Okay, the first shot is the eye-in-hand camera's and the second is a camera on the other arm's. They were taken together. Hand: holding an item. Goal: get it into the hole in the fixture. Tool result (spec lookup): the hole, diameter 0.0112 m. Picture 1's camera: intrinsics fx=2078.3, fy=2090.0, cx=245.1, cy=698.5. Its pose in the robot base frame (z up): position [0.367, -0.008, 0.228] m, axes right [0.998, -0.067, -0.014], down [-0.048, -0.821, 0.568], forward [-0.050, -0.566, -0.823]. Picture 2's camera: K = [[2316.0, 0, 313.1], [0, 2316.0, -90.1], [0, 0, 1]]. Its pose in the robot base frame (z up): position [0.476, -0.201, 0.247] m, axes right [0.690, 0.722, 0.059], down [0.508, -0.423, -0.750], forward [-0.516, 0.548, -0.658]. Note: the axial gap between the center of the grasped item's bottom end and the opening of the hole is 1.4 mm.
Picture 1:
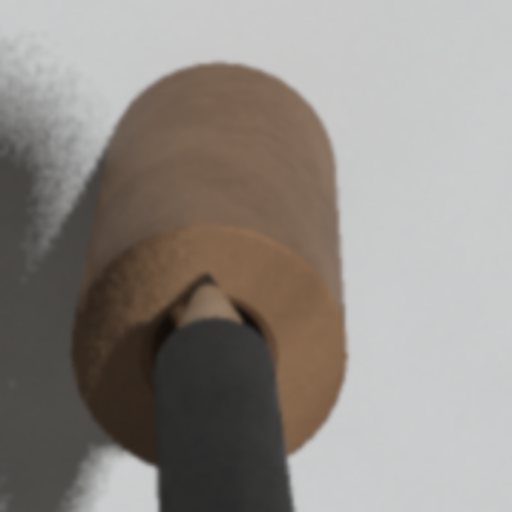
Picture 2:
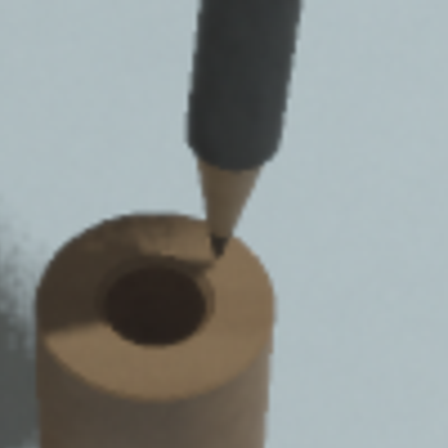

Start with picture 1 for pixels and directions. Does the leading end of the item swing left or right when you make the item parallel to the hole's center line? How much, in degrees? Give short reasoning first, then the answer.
Leading end at (206, 278)
30 mm back along its center line: (218, 424)
If it were straight, that would be at (196, 430)
The difference has a component of 22.4 px right
At about 12.47 px/mm, that's 22.4 / 12.47 = 1.8 mm
Its tail end leans asin(1.8 / 30) = 3° that way, so its leading end points left
So: right, 3 degrees

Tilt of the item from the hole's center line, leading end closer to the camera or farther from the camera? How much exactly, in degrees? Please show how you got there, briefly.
If it were straight, the item would be seen about 23° from end-on
It's seen about 22° from end-on
Its tail end leans 23 - 22 = 1° closer to the camera, so its leading end points farther from the camera
So: farther, 1 degree

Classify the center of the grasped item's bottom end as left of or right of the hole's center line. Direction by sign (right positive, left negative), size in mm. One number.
-0.7

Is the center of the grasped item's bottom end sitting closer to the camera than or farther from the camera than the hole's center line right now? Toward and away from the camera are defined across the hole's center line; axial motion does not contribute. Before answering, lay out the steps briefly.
Picture 1: leading end at (206, 278), hole at (209, 358)
Picture 2: leading end at (217, 255), hole at (155, 300)
Let g be the gap along the axis, d the offset away from picture 1's camera, and s the offset to the right in picture 1
s ≈ -0.7 mm
In picture 1 it looks -7.2 mm out along the axis: 0.43 g + 0.9 d = -7.2
In picture 2 it looks 5.0 mm out along the axis: 0.63 g - 0.43 d - 0.65 s = 5.0
Solving: g = 1.3 mm, d = -8.6 mm
So: closer
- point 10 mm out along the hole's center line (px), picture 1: (205, 406)
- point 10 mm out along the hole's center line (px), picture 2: (156, 240)
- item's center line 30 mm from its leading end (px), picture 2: (241, 72)
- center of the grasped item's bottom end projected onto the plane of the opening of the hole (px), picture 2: (217, 263)
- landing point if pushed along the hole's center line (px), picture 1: (207, 272)

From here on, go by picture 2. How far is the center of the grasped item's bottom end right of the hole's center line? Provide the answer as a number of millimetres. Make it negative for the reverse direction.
6.6

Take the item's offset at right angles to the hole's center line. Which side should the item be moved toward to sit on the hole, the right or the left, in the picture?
left

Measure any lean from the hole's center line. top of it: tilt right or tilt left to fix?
left

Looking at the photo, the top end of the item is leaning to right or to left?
right
